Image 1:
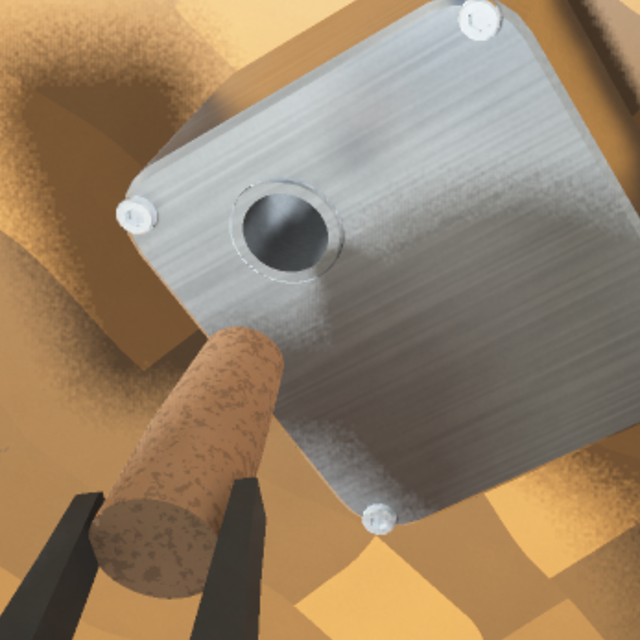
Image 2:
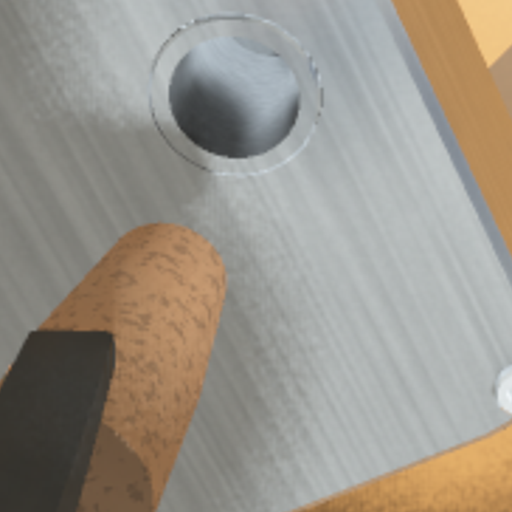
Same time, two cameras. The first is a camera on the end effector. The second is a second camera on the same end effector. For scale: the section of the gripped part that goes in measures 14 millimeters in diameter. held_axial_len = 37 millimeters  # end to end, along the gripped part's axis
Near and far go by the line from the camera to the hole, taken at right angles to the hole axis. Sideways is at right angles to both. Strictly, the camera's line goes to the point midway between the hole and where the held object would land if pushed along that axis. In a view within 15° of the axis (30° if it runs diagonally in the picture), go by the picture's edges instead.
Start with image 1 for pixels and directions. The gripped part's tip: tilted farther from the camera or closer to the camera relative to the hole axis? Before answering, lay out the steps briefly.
Tip at (243, 360)
30 mm back along its center line: (176, 507)
If it were straight, that would be at (173, 495)
The difference has a component of 10.1 px farther from the camera
At about 6.76 px/mm, that's 10.1 / 6.76 = 1.5 mm
Its tail end leans asin(1.5 / 30) = 3° that way, so its tip points closer to the camera
Answer: closer

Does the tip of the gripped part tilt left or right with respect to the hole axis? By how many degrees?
left, 2 degrees

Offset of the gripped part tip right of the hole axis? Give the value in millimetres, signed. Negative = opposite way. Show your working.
Tip at (243, 360), hole at (285, 233)
Gap along the axis ≈ 39.5 mm
Pushed straight in, it lands at (307, 237)
Its miss has a component of 21.0 px right
Scale that way ≈ 6.21 px/mm
Offset = 21.0 / 6.21 = 3.4 mm
Answer: 3.4
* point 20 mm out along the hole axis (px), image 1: (254, 289)
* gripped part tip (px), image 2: (166, 278)
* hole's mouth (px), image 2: (234, 98)
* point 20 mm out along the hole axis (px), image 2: (208, 164)
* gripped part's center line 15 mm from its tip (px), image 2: (125, 354)
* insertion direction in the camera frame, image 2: [-0.09, -0.37, 0.92]
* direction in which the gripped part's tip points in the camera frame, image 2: [-0.04, -0.36, 0.93]
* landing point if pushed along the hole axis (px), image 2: (225, 127)
